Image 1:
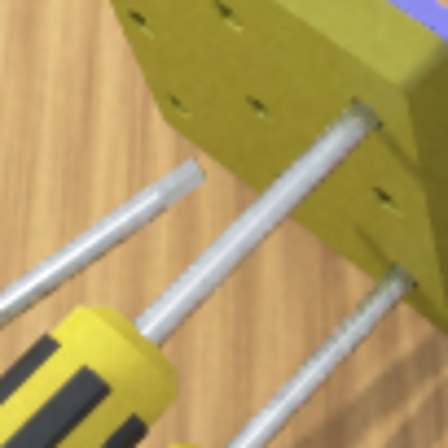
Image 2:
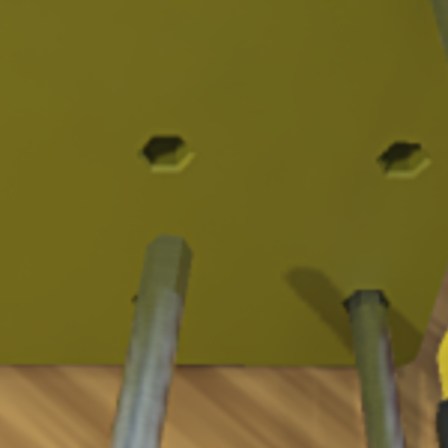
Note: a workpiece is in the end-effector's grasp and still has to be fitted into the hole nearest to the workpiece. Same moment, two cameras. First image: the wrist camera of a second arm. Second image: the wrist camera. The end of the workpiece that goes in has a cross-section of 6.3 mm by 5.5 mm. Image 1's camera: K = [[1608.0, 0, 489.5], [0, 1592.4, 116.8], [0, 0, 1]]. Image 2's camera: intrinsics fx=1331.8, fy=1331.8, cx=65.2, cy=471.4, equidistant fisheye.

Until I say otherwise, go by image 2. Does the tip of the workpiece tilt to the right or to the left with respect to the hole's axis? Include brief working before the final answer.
Tip at (170, 246)
30 mm back along its center line: (137, 427)
If it were straight, that would be at (178, 432)
The difference has a component of 40.0 px to the left
At about 8.14 px/mm, that's 40.0 / 8.14 = 4.9 mm
Its back end leans asin(4.9 / 30) = 9° that way, so its tip points to the right
Final answer: right
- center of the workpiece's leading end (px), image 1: (199, 168)
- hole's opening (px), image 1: (260, 109)
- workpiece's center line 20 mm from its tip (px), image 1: (117, 227)
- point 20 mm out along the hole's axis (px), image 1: (191, 176)
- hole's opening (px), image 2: (166, 154)
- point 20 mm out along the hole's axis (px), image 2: (171, 259)
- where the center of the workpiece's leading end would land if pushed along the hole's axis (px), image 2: (165, 155)
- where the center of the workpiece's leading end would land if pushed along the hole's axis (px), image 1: (260, 109)

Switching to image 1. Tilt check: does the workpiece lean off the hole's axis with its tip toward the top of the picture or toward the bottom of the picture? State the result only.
down
